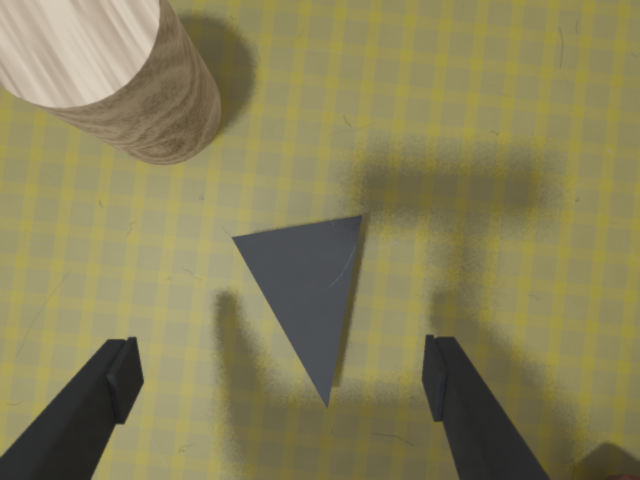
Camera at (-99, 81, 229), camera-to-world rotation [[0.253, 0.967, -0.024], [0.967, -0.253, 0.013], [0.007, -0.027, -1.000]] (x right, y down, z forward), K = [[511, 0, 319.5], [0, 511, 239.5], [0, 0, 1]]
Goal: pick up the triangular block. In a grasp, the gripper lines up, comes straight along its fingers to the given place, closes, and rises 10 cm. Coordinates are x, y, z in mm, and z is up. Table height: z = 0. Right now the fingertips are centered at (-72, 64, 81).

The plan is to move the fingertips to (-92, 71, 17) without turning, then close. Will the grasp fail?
No.

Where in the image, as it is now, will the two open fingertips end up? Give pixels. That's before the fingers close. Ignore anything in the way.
(198, 276) and (394, 274)

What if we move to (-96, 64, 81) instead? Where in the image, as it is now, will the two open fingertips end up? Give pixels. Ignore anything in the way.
(120, 280) and (401, 278)

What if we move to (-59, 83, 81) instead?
(216, 387) and (498, 385)

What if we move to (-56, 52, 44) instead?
(156, 390) and (382, 388)

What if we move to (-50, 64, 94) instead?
(145, 450) and (454, 447)
